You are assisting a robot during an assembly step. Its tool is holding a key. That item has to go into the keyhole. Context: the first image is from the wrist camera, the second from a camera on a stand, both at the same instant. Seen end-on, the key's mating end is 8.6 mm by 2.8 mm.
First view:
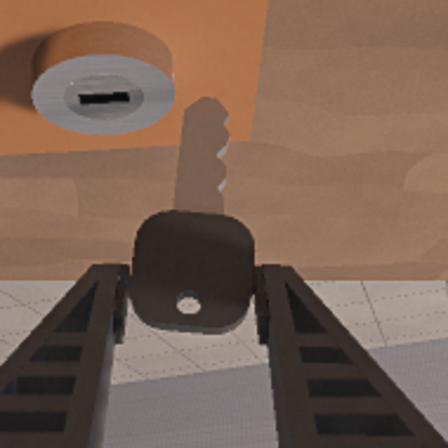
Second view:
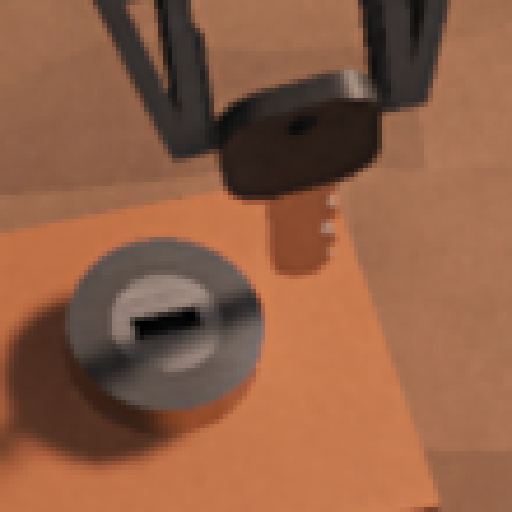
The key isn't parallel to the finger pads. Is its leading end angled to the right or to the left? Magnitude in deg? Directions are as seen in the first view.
Right, 5 degrees

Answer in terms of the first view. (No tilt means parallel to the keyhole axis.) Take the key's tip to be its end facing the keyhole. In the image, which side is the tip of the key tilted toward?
Right

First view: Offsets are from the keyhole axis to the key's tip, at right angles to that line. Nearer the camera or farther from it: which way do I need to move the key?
Farther from it.
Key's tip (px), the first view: (209, 101)
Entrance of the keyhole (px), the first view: (104, 98)
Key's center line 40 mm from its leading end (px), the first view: (188, 314)
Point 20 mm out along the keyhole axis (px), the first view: (106, 196)
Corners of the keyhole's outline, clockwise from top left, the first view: (77, 94), (128, 91), (129, 101), (80, 104)
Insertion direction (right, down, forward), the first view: [-0.06, -0.92, 0.39]
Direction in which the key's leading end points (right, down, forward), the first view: [0.10, -0.92, 0.38]
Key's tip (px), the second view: (304, 266)
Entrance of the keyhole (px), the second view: (166, 322)
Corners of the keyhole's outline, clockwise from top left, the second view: (129, 318), (196, 305), (203, 327), (135, 340)
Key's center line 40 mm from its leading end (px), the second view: (297, 105)
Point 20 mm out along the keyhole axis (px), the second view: (180, 243)
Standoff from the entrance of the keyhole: 3.5 mm
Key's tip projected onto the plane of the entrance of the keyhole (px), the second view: (300, 280)
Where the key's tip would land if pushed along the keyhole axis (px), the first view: (208, 84)

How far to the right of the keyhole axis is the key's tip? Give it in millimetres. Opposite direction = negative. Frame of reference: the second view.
16.0
